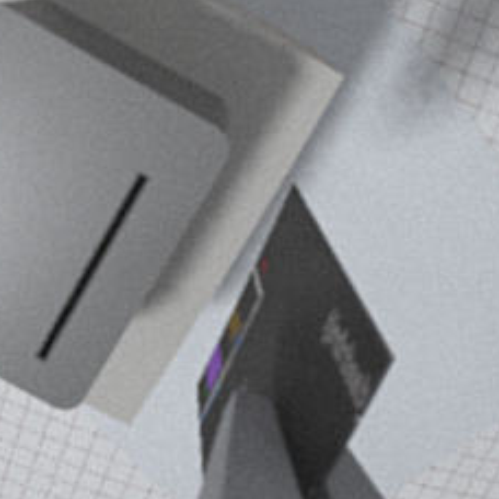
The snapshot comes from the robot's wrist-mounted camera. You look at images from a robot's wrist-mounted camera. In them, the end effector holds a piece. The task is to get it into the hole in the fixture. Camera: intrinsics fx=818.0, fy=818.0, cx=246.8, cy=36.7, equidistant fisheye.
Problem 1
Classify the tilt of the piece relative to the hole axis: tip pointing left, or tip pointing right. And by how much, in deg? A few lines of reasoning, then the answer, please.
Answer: Tip at (244, 289)
50 mm back along its center line: (268, 396)
If it were straight, that would be at (251, 398)
The difference has a component of 16.1 px right
At about 5.85 px/mm, that's 16.1 / 5.85 = 2.8 mm
Its back end leans asin(2.8 / 50) = 3° that way, so its tip points left
Answer: 3° left
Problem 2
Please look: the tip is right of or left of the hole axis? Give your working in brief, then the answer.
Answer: Tip at (244, 289), hole at (89, 272)
Gap along the axis ≈ 7.8 mm
Pushed straight in, it lands at (243, 276)
Its miss has a component of 152.9 px right
Scale that way ≈ 4.25 px/mm
Offset = 152.9 / 4.25 = 36.0 mm
Answer: Right
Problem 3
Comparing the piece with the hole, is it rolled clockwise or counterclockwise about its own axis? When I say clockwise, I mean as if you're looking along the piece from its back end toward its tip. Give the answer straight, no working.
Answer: Counterclockwise
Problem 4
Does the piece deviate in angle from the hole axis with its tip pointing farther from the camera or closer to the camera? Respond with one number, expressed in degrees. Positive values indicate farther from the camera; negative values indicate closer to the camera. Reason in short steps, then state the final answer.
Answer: Tip at (244, 289)
50 mm back along its center line: (268, 396)
If it were straight, that would be at (251, 398)
The difference has a component of 5.1 px closer to the camera
At about 5.02 px/mm, that's 5.1 / 5.02 = 1.0 mm
Its back end leans asin(1.0 / 50) = 1° that way, so its tip points farther from the camera
Answer: 1
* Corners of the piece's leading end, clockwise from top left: (289, 188), (293, 190), (202, 380), (198, 379)
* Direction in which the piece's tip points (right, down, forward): [-0.08, -0.08, 0.99]
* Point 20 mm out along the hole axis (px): (75, 305)
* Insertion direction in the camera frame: [-0.03, -0.08, 1.00]
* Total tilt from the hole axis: 3°
